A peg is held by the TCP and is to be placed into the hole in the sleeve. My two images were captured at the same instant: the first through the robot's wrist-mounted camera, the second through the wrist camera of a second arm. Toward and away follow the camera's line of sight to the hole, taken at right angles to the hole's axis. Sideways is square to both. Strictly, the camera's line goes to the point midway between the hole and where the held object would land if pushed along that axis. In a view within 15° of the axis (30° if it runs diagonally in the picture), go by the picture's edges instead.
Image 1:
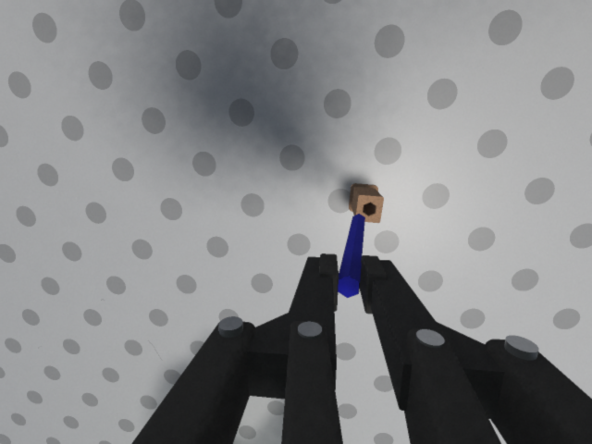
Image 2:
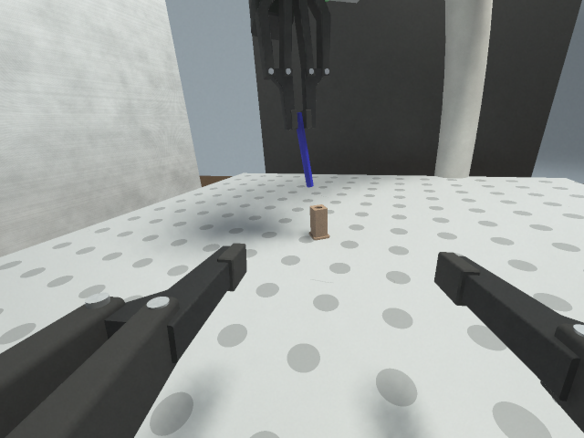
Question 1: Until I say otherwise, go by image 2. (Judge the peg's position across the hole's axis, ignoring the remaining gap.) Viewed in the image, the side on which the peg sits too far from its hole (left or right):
Left
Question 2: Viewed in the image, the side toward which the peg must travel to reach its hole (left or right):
Right
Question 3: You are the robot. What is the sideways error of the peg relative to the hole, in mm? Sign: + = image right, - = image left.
-8.2 mm
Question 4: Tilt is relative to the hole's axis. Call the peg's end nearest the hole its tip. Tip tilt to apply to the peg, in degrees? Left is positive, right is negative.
+7°
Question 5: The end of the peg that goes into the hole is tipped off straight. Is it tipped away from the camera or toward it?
away
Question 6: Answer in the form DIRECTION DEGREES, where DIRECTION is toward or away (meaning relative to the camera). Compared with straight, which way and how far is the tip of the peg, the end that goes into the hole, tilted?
away 4
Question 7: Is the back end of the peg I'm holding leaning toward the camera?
Yes.
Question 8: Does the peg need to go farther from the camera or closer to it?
Farther from the camera, by 3.7 mm.
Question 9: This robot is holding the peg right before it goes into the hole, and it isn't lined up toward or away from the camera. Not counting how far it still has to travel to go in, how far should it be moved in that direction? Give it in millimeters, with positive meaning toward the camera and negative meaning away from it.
-3.7 mm
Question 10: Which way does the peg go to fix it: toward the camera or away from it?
Away from the camera, 3.7 mm.
